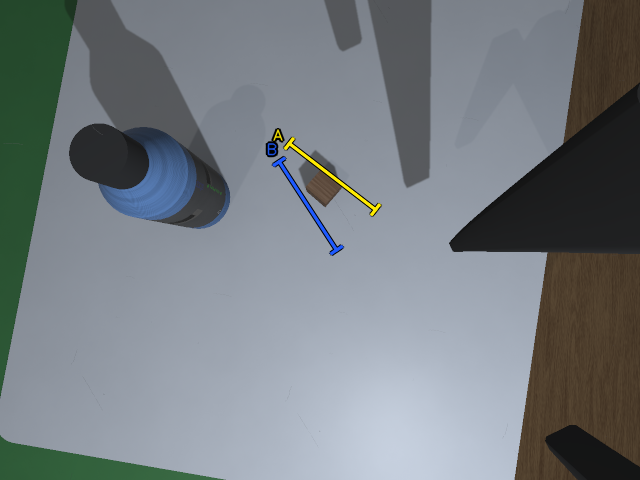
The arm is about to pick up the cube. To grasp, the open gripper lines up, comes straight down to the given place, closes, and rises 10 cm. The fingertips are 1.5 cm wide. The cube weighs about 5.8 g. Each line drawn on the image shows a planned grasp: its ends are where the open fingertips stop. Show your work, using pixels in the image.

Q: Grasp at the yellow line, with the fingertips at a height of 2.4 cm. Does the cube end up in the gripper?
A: Open fingertips: [289, 143] and [375, 209]
Way in: clear.
Between the pads: nothing. They close 0.2 cm short of it.
Answer: No
